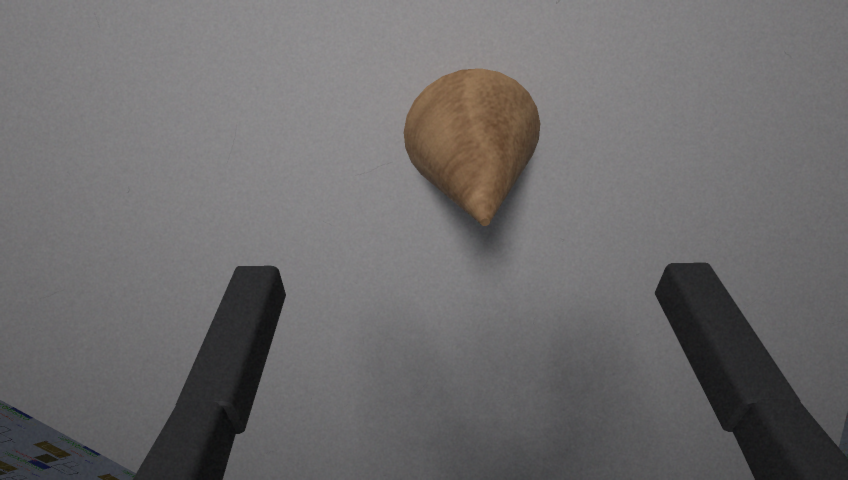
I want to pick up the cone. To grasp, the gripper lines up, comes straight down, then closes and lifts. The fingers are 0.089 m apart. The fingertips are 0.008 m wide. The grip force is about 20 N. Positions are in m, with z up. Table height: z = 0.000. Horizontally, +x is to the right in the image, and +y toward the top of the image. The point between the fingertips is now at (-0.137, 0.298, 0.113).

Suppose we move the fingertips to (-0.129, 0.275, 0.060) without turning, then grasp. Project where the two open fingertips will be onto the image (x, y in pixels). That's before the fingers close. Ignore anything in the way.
(350, 220) and (602, 218)

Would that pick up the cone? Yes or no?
Yes

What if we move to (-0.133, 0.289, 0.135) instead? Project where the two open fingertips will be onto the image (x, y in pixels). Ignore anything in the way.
(286, 385) and (703, 383)

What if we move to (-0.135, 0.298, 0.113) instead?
(288, 281) and (664, 278)

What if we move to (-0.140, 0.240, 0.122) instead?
(300, 437) and (596, 436)

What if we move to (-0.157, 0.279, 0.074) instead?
(258, 236) and (533, 234)

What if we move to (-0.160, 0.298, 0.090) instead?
(216, 220) and (541, 217)

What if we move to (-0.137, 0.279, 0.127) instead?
(284, 377) and (656, 375)

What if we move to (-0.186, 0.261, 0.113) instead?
(137, 372) and (446, 370)
